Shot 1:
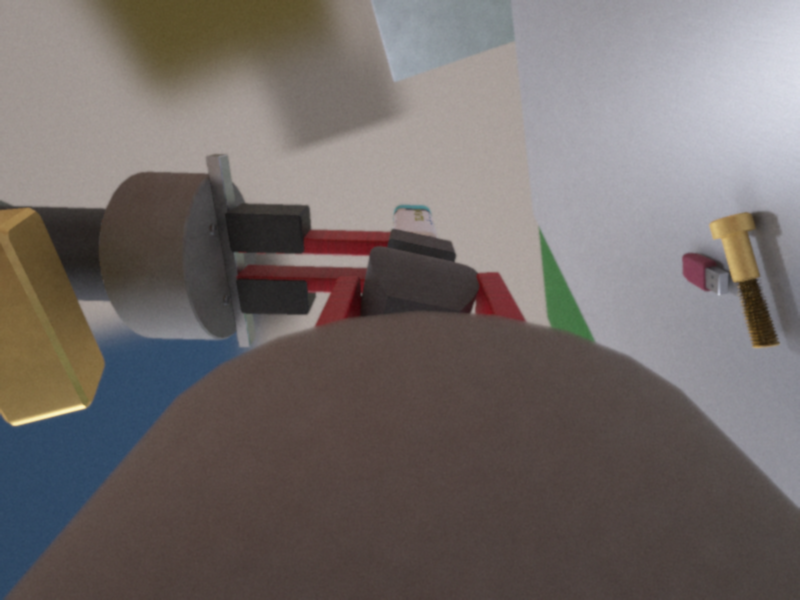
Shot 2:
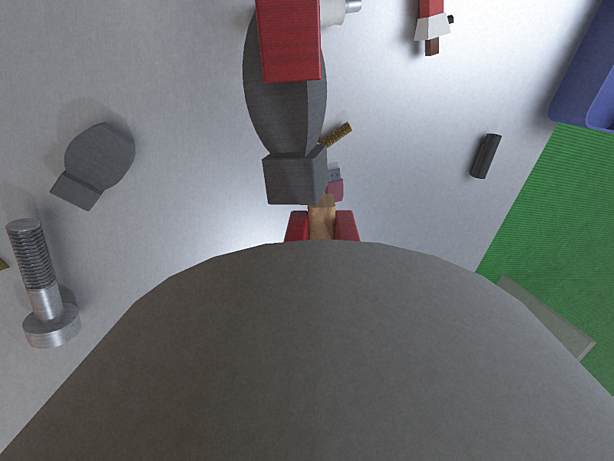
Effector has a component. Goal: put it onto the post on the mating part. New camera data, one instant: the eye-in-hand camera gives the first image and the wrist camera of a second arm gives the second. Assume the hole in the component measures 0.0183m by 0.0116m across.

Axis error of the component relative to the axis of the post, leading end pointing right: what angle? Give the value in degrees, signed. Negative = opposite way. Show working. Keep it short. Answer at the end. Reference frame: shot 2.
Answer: Leading end at (300, 193)
30 mm back along its center line: (293, 117)
If it were straight, that would be at (296, 116)
The difference has a component of 3.6 px left
At about 2.65 px/mm, that's 3.6 / 2.65 = 1.4 mm
Its back end leans asin(1.4 / 30) = 3° that way, so its leading end points right
=> 3

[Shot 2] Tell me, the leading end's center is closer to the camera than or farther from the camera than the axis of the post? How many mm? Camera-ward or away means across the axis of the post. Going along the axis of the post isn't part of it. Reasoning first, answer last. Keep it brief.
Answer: Shot 2: leading end at (300, 193), post at (321, 200)
Shot 1: leading end at (416, 256), post at (417, 272)
Let g be the gap along the axis, d the offset away from shot 2's camera, and s the offset to the right in shot 2
s ≈ -8.9 mm
In shot 2 it looks 3.0 mm out along the axis: 0.94 g + 0.33 d + 0.01 s = 3.0
In shot 1 it looks 0.6 mm across the axis (right is positive): 1.0 d - 0.1 s = 0.6
Solving: g = 3.4 mm, d = -0.3 mm
=> Closer, 0.3 mm

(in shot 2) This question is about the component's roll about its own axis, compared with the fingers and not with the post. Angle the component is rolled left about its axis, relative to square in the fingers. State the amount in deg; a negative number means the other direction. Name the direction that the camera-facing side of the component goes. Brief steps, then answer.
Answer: Across its leading end, its midline runs from (277, 193) to (323, 193)
Square in the fingers, that would run from (276, 195) to (324, 191)
So it's rolled about 15° left
=> 15

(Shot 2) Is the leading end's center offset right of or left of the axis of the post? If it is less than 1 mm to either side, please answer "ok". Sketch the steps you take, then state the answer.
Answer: Leading end at (300, 193), post at (321, 200)
Gap along the axis ≈ 3.4 mm
Pushed straight on, it lands at (300, 200)
Its miss has a component of 20.9 px left
Scale that way ≈ 2.36 px/mm
Offset = 20.9 / 2.36 = 8.9 mm
=> Left

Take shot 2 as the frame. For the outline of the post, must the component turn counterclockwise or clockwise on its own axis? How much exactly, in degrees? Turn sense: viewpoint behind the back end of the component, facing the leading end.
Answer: Counterclockwise, 10°

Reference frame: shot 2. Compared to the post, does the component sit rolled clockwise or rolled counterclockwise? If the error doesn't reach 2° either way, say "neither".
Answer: Clockwise

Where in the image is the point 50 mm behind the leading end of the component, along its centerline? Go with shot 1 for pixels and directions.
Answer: (418, 303)

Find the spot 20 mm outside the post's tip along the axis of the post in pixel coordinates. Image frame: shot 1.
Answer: (418, 291)

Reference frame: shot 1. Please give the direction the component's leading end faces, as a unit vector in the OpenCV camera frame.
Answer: [0.03, -0.40, 0.92]

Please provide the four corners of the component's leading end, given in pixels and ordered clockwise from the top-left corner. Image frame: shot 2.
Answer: (286, 183), (328, 183), (317, 205), (266, 204)

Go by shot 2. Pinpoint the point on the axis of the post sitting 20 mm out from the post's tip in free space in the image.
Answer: (320, 152)

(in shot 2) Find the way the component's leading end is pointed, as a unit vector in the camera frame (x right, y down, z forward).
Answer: [0.07, 0.89, 0.44]

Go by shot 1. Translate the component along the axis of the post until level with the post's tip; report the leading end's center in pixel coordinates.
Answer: (416, 254)
